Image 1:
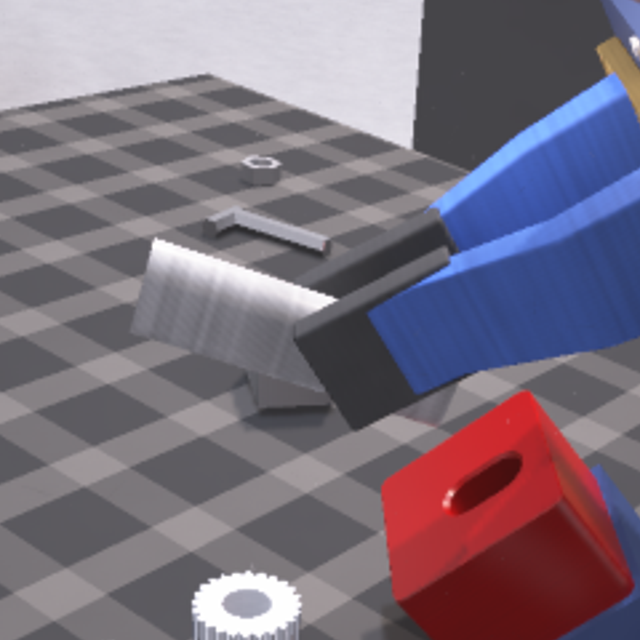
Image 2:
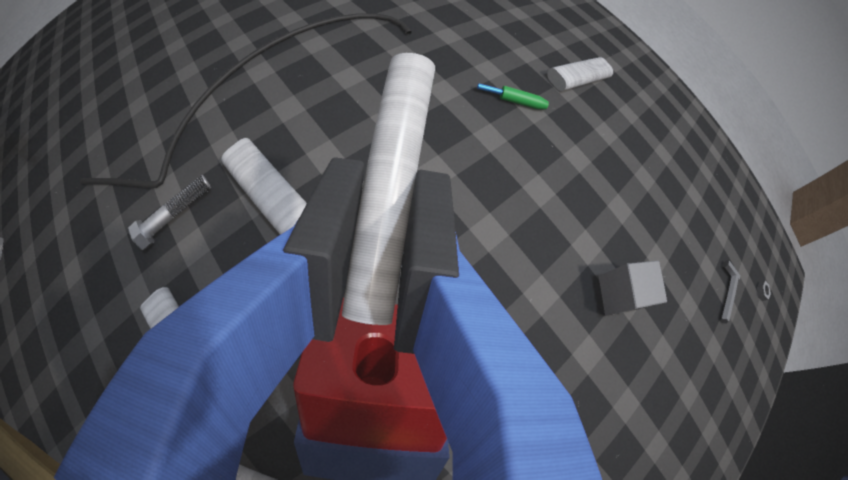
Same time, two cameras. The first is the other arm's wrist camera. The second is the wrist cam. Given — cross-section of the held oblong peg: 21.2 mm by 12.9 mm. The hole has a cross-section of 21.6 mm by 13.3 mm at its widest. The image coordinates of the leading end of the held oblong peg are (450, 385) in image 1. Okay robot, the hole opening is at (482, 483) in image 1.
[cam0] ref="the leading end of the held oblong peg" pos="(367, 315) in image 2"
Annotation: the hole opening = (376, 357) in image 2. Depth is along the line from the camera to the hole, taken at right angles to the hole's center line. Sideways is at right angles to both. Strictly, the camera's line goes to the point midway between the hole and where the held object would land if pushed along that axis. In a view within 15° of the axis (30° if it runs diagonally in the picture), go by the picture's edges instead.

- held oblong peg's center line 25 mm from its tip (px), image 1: (345, 351)
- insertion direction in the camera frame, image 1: [0.55, 0.62, 0.56]
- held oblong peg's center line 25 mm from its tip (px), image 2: (382, 221)
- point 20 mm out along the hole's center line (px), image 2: (381, 315)
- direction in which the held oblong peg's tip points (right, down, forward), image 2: [-0.16, 0.98, -0.07]
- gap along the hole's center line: 28.7 mm
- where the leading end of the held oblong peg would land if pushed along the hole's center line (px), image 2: (362, 379)
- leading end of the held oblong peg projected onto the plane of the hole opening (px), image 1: (518, 470)

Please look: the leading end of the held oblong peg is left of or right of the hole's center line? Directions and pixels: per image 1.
right

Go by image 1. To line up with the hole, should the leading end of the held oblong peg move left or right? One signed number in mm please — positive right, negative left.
-8.7

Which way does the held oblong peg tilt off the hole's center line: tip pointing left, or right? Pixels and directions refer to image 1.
right

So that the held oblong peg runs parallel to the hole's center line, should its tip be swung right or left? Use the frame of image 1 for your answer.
left

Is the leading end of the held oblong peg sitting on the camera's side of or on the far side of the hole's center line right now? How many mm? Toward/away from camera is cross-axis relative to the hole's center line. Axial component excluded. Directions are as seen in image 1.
6.1 mm to the camera's side

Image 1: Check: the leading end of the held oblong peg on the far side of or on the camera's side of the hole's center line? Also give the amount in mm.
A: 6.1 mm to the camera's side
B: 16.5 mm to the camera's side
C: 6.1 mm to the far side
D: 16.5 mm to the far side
A
